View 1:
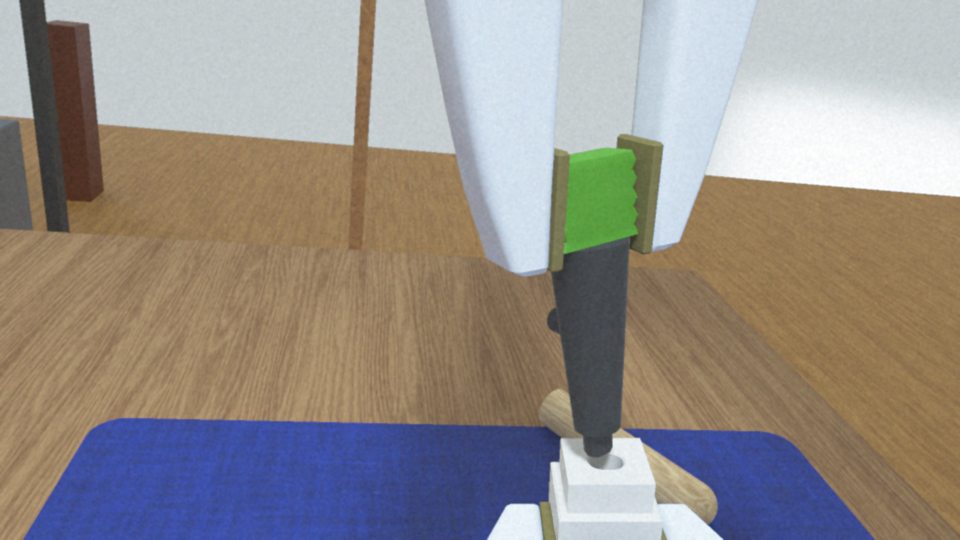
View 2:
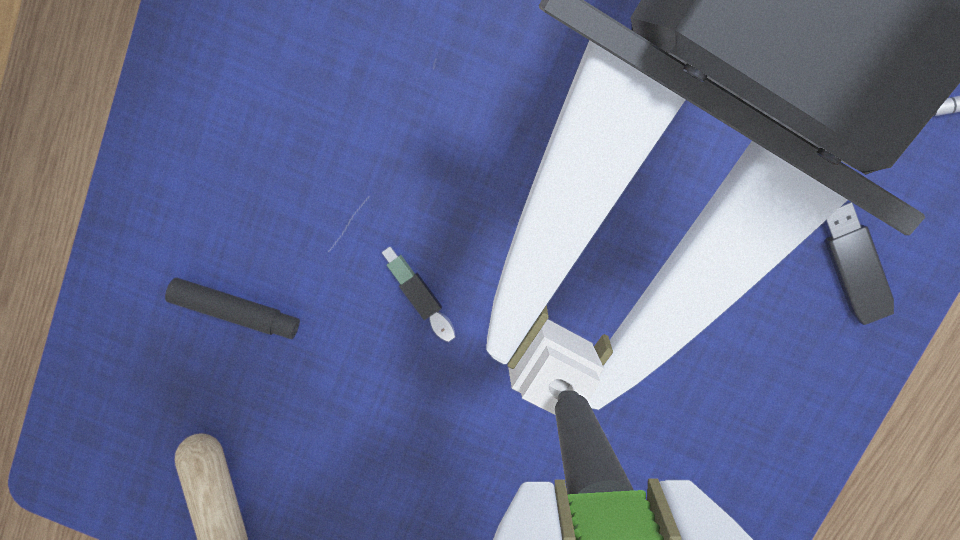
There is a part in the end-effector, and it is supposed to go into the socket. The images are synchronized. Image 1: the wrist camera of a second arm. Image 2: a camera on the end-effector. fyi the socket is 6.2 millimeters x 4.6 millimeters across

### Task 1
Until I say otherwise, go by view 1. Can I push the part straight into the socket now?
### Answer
No. Swing the part's tail end 6° right and 4° towards the camera, pivoting on its tip. Turn it 31° clockwise, as seen from its tail end. Move the part 0.0014 m right. Then guide it straight in.
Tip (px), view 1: (598, 451)
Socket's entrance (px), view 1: (606, 460)
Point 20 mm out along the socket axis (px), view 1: (614, 360)
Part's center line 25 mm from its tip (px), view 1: (591, 318)
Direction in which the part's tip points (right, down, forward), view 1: [0.09, 0.95, 0.30]
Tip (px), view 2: (568, 396)
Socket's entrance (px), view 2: (561, 390)
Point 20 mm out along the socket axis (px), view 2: (574, 430)
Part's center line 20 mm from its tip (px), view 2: (584, 447)
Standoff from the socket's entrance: 0.0021 m
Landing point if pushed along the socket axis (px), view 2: (566, 392)
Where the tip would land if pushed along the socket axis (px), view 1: (597, 460)

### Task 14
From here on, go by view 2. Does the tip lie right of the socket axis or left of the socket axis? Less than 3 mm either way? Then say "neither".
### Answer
neither

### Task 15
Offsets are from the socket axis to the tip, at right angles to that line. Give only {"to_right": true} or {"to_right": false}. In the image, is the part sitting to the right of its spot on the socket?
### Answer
{"to_right": true}

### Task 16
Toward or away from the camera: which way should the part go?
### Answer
Toward the camera

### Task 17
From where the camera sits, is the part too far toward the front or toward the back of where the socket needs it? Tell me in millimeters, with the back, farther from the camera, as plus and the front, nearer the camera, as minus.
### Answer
+1.0 mm
